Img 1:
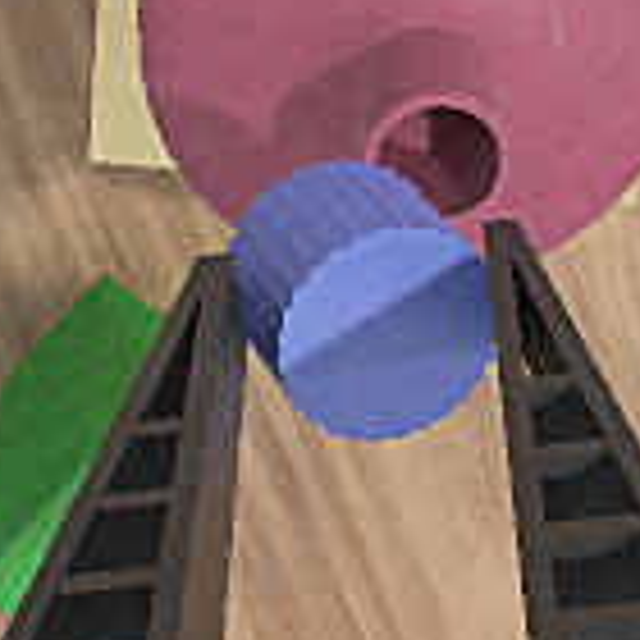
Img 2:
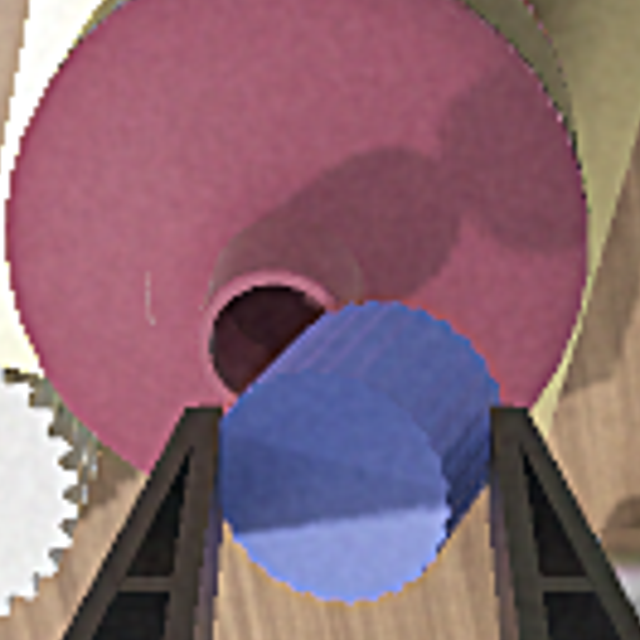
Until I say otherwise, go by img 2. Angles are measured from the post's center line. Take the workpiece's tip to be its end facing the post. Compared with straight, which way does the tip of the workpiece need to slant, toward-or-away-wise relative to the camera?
Away from the camera
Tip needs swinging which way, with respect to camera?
Away from the camera.
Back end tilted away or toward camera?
away
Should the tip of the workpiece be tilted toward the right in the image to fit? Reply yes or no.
no
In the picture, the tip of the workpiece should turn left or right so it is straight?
left
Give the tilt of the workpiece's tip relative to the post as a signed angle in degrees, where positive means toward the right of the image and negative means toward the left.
+17°
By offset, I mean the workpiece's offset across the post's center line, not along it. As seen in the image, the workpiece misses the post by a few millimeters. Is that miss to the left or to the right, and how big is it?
To the right, 9.5 mm
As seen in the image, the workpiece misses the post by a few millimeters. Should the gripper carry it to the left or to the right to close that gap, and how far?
To the left, 9.5 mm
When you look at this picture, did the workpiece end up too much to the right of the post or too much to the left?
right
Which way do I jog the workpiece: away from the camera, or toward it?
away
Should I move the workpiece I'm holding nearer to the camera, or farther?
I should move it farther.
